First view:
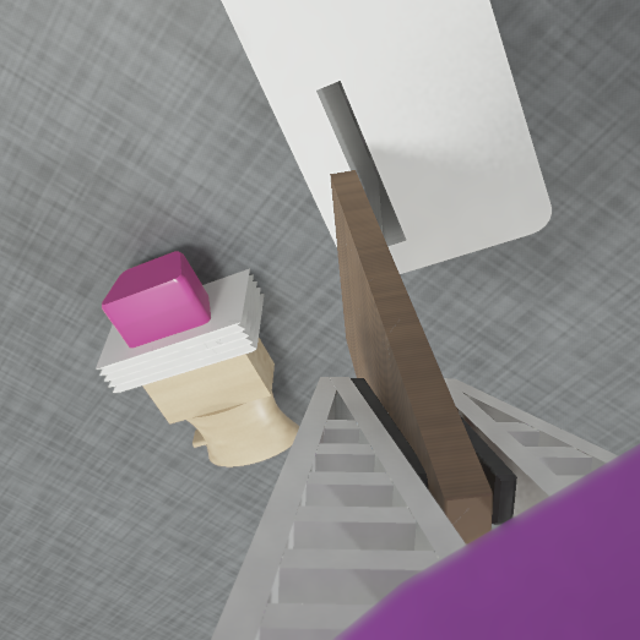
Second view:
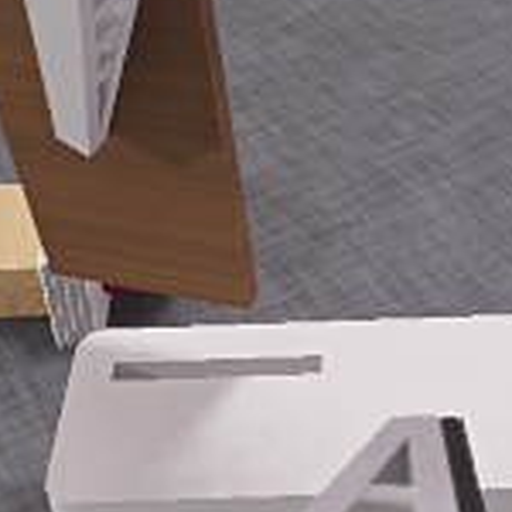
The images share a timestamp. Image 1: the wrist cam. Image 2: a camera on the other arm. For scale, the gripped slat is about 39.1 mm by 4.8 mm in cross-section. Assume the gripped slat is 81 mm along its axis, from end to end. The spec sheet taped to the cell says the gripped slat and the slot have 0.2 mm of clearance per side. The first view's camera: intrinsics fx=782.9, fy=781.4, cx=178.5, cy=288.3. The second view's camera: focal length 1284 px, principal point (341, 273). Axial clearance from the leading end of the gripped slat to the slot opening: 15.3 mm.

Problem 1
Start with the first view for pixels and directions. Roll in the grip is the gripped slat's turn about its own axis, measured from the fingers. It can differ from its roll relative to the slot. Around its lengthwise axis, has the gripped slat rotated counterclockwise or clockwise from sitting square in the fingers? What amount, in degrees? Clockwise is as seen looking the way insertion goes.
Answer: counterclockwise, 11°
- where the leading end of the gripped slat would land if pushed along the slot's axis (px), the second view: (164, 344)
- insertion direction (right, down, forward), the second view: [0.04, 0.77, 0.63]
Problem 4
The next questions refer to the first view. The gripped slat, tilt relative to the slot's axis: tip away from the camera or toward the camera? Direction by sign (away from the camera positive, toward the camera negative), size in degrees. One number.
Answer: 2
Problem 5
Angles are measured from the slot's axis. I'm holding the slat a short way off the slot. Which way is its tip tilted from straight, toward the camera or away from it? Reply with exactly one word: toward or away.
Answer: away
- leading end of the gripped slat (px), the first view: (350, 259)
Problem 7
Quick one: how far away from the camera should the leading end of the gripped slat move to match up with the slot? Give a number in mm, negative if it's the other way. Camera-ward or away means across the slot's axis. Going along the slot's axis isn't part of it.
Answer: -12.3
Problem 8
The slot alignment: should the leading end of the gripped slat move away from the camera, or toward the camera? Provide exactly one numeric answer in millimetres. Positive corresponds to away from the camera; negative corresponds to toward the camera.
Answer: -12.3
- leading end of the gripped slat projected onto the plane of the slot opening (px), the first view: (349, 221)
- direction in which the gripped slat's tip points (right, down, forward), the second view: [0.06, 0.66, 0.75]
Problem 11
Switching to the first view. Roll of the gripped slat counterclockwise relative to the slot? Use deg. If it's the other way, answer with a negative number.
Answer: -17
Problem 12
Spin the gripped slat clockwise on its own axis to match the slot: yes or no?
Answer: no
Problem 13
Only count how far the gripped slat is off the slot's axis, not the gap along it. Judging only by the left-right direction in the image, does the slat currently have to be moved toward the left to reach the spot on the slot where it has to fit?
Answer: No
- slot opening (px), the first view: (363, 169)
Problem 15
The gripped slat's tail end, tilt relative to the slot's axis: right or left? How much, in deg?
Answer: right, 9°
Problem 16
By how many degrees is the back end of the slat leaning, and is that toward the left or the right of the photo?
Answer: 9°, toward the right.
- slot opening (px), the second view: (217, 368)
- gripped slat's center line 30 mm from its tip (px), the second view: (123, 163)
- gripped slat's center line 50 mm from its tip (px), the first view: (406, 429)
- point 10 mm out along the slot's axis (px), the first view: (364, 192)
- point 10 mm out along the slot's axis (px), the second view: (211, 328)
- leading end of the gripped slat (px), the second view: (153, 282)
